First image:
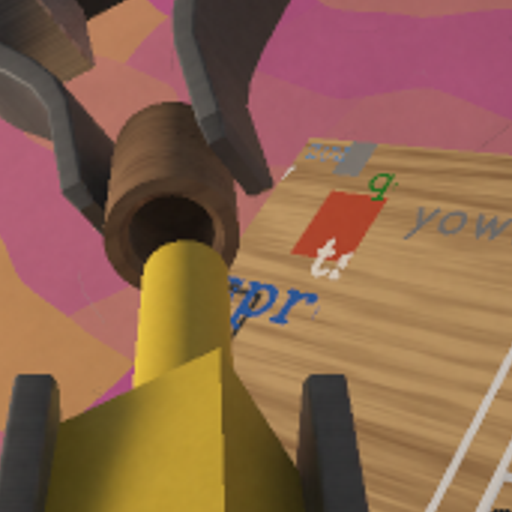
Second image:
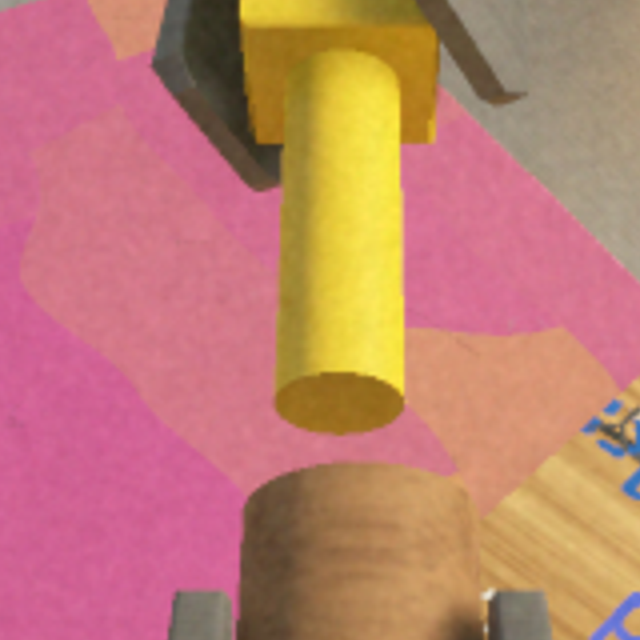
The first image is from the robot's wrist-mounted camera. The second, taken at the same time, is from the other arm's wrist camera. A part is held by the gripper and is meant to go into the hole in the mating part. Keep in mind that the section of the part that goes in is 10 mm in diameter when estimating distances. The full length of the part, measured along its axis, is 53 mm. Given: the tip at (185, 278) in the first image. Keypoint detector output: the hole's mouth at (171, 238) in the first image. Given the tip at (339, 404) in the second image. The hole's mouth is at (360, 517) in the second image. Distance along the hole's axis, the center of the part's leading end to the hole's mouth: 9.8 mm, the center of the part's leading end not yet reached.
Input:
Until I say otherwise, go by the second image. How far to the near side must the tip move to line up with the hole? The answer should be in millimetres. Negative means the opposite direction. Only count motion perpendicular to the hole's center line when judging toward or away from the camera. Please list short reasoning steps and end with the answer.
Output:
The second image: tip at (339, 404), hole at (360, 517)
The first image: tip at (185, 278), hole at (171, 238)
Let g be the gap along the axis, d the offset away from the second image's camera, and s the offset to the right in the second image
s ≈ -1.6 mm
In the second image it looks 8.5 mm out along the axis: 0.9 g - 0.44 d = 8.5
In the first image it looks 4.6 mm out along the axis: 0.49 g + 0.75 d + 0.45 s = 4.6
Solving: g = 9.8 mm, d = 0.7 mm
Final answer: 0.7
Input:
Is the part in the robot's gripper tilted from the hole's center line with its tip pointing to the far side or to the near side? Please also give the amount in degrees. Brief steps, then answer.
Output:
Tip at (339, 404)
30 mm back along its center line: (342, 101)
If it were straight, that would be at (342, 107)
The difference has a component of 6.7 px to the near side
At about 7.64 px/mm, that's 6.7 / 7.64 = 0.9 mm
Its tail end leans asin(0.9 / 30) = 2° that way, so its tip points to the far side
Final answer: Far side, 2°
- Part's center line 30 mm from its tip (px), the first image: (182, 442)
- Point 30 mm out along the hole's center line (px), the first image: (169, 385)
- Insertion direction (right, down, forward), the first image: [-0.02, -0.42, 0.91]
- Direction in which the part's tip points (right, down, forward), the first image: [-0.01, -0.40, 0.92]
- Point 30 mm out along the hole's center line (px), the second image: (360, 189)
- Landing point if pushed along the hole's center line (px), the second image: (338, 522)
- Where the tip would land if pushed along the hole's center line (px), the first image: (185, 237)
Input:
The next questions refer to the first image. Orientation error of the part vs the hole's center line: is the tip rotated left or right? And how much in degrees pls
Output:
Right, 1°
